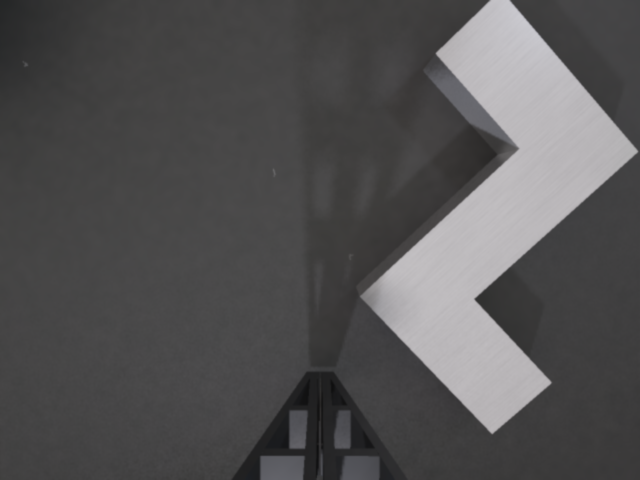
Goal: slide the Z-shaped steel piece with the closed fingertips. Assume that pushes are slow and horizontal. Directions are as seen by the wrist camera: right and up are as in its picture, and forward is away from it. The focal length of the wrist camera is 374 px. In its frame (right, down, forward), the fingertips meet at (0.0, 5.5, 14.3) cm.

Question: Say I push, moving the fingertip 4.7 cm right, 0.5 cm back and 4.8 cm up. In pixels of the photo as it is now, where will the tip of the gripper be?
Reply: (448, 258)

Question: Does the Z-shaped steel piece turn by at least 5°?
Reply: No
